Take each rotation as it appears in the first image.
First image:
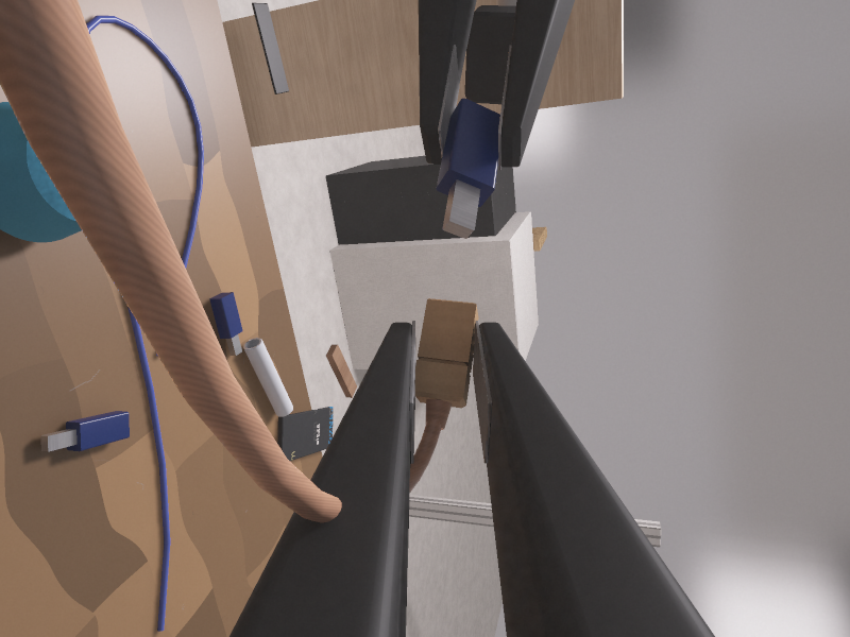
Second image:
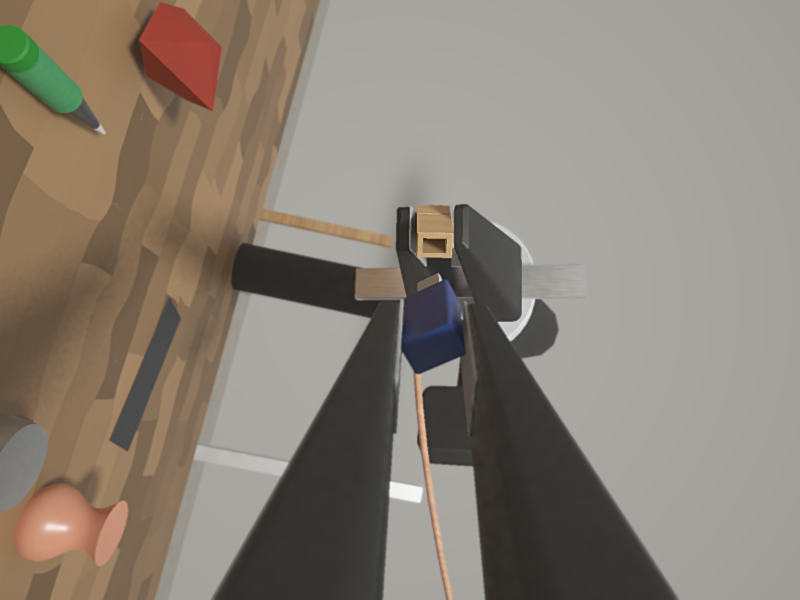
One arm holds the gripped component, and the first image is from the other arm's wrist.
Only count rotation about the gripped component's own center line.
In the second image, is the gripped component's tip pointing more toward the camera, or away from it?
Away
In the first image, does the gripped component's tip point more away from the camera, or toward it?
Toward
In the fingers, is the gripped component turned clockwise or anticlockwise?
Clockwise
